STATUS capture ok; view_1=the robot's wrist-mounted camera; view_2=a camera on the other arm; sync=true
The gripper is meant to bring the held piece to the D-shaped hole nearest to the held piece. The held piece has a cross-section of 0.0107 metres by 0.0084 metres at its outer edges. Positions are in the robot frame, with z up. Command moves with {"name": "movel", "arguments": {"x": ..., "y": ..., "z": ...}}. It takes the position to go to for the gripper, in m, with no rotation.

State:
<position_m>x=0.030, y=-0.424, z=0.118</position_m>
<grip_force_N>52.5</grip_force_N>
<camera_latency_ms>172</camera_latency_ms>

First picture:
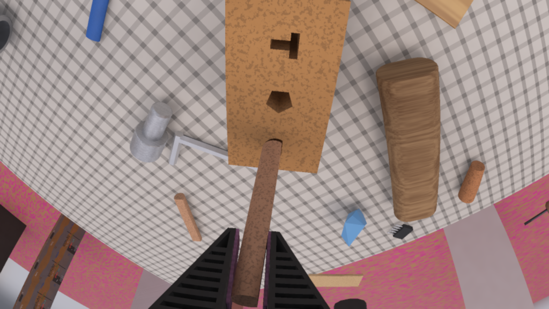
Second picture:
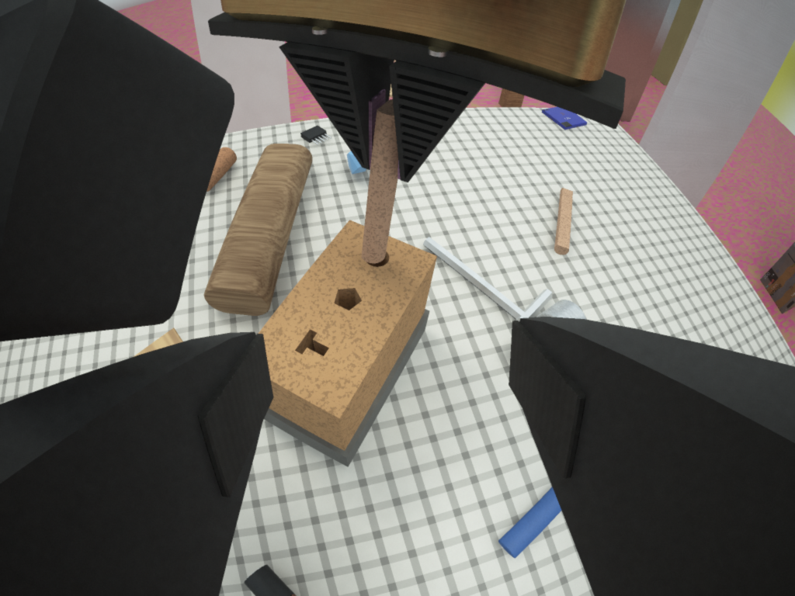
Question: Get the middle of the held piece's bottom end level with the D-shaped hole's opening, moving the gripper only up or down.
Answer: {"name": "movel", "arguments": {"x": 0.030, "y": -0.424, "z": 0.111}}
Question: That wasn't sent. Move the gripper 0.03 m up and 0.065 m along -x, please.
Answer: {"name": "movel", "arguments": {"x": -0.035, "y": -0.424, "z": 0.148}}
